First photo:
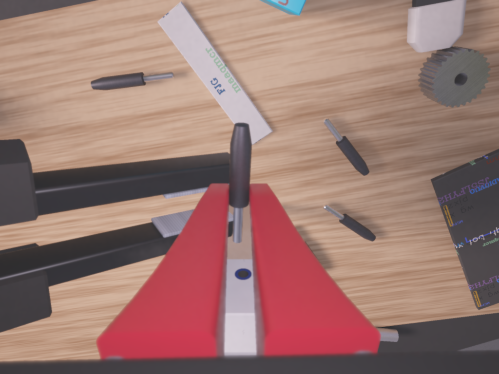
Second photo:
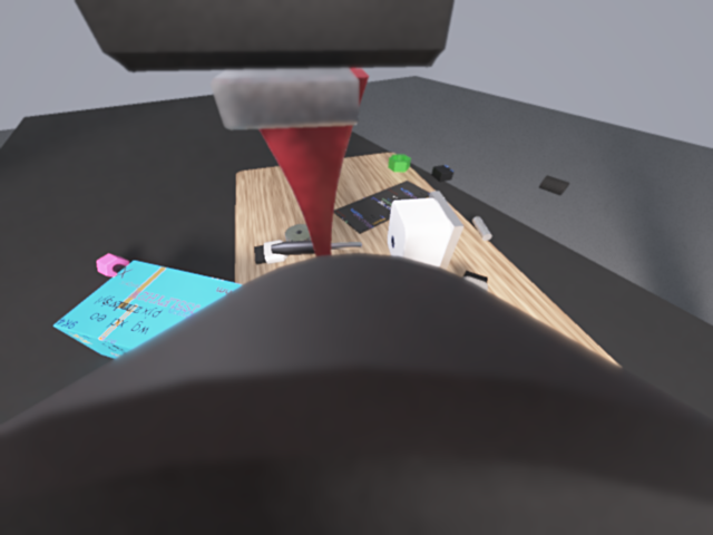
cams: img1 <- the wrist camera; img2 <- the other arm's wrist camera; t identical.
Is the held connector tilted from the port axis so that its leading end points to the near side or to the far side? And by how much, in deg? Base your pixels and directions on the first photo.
Far side, 0.9 degrees
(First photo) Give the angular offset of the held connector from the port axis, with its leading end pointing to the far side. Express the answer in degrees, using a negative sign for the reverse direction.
0.9
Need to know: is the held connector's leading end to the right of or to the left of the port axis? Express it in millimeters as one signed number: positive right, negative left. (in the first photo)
-2.3
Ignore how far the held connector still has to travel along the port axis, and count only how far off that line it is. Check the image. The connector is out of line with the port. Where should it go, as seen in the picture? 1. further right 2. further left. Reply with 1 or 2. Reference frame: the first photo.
1
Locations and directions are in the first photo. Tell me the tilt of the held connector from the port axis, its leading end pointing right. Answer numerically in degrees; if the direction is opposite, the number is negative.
-2.3
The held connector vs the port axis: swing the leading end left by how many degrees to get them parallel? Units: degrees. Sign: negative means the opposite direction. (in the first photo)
-2.3
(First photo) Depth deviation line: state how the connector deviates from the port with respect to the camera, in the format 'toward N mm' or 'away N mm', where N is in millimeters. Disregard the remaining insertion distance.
toward 1.5 mm
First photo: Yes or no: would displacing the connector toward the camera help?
No
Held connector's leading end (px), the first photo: (237, 241)
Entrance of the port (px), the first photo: (243, 274)
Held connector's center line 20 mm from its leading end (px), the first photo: (239, 198)
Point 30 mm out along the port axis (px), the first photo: (243, 215)
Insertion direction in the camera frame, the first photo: [-0.01, 0.89, 0.46]
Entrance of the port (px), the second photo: (392, 241)
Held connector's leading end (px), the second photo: (361, 245)
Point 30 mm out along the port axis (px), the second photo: (340, 246)
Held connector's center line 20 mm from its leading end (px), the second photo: (325, 246)
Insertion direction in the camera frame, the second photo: [0.99, -0.09, 0.10]
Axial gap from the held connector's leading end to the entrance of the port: 18.6 mm
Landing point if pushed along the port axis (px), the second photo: (394, 242)
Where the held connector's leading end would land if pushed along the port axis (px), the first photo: (237, 276)
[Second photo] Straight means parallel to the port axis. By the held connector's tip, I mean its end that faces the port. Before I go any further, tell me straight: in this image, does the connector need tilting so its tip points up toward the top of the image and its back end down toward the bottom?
Yes
